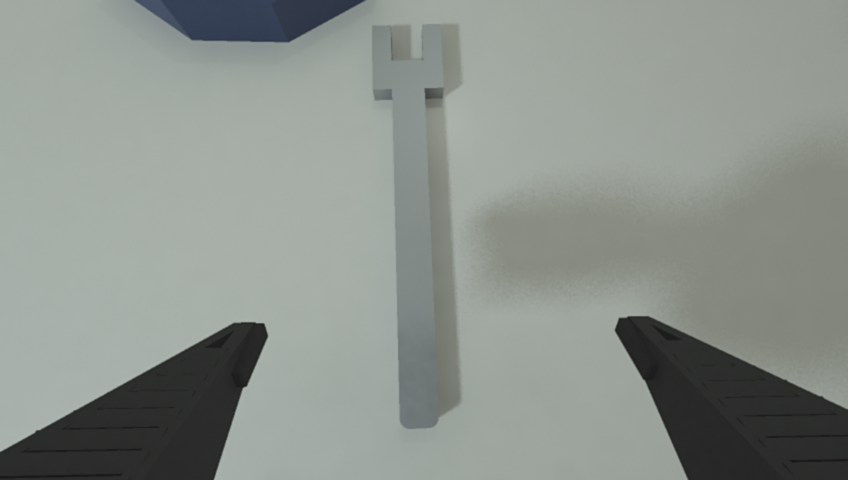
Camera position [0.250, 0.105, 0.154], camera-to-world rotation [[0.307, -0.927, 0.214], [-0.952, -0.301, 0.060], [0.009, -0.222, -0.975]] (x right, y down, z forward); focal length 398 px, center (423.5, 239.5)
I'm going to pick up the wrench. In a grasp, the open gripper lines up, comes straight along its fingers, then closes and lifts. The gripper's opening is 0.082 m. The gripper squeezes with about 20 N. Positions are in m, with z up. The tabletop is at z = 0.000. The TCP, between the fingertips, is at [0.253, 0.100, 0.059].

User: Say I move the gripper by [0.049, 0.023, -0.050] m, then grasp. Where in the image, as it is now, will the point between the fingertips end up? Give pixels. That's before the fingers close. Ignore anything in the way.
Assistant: [415, 186]

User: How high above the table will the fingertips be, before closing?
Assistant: 0.009 m

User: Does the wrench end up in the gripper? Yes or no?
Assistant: No

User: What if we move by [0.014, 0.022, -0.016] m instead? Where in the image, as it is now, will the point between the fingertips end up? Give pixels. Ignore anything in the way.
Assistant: [381, 255]

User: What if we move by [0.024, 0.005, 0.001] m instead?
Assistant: [453, 225]
